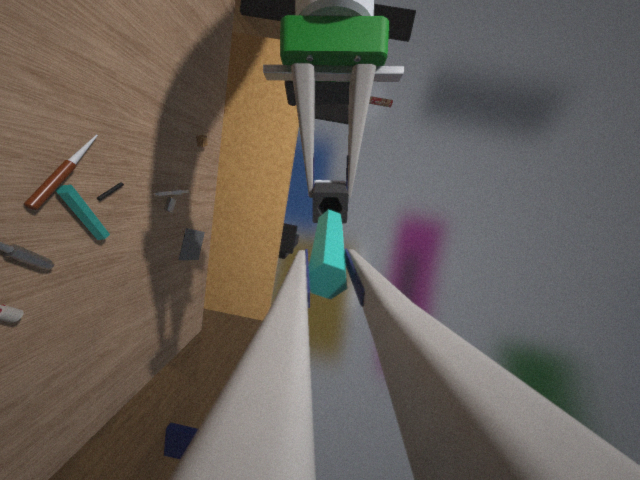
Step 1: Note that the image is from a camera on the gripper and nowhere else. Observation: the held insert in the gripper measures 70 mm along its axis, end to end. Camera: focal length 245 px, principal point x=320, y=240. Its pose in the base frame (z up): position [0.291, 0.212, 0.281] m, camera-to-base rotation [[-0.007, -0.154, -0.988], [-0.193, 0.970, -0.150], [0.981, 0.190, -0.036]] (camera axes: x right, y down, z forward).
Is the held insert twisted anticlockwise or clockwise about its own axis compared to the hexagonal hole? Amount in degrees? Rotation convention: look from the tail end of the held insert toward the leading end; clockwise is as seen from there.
clockwise, 19°
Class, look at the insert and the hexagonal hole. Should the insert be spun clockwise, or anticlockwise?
anticlockwise
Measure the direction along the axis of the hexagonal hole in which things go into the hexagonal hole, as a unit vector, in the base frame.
[-0.84, -0.54, -0.09]
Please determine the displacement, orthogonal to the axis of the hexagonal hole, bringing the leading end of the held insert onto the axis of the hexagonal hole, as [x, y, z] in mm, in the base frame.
[0.0, -0.1, 0.1]
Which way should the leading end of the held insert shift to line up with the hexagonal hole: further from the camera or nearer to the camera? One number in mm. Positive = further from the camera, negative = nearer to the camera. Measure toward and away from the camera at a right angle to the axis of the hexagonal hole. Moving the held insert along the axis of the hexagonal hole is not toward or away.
0
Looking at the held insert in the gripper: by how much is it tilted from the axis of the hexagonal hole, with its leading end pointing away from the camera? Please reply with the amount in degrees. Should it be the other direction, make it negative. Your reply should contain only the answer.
+2
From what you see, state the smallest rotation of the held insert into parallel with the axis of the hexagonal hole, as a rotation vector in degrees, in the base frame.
[1, -2, 2]
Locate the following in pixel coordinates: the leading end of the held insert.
x=330, y=221
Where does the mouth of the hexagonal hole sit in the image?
x=330, y=208
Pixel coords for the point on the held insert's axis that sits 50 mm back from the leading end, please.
x=328, y=257
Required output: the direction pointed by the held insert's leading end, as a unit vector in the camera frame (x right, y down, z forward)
[0.06, -0.38, 0.92]
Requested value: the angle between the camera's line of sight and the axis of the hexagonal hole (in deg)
17°
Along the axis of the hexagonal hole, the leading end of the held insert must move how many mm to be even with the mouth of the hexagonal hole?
28 mm
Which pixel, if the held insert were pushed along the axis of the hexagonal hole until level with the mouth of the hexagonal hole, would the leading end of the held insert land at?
x=330, y=208
